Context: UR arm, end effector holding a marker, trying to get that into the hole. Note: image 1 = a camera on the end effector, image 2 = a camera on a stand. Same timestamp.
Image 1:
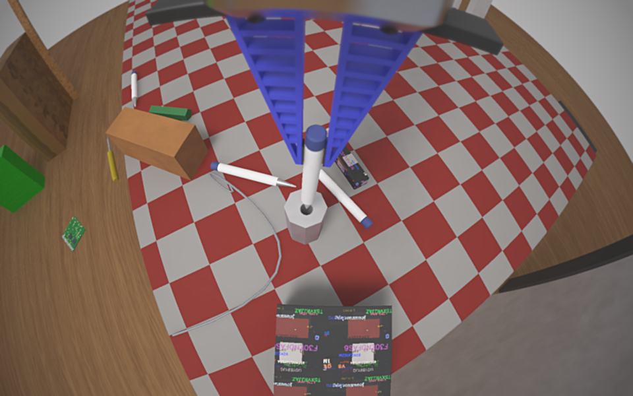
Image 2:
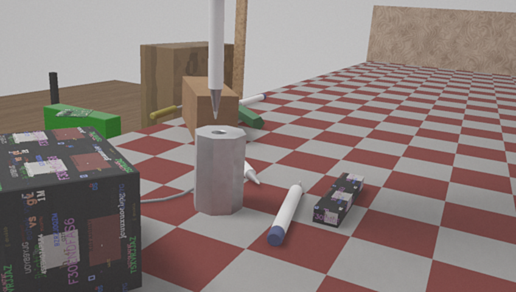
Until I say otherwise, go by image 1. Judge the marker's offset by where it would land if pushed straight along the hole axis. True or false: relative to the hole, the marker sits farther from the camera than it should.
False
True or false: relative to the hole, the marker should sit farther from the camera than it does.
True
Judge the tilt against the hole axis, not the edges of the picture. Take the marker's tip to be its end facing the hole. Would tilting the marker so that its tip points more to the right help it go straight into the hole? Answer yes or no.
yes
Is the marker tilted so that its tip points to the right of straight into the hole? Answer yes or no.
no
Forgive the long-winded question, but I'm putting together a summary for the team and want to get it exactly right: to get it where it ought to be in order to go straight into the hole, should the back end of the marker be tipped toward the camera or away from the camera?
Away
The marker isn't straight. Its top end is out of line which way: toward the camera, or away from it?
toward
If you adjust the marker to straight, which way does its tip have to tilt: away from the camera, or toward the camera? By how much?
Toward the camera, 2.5 degrees
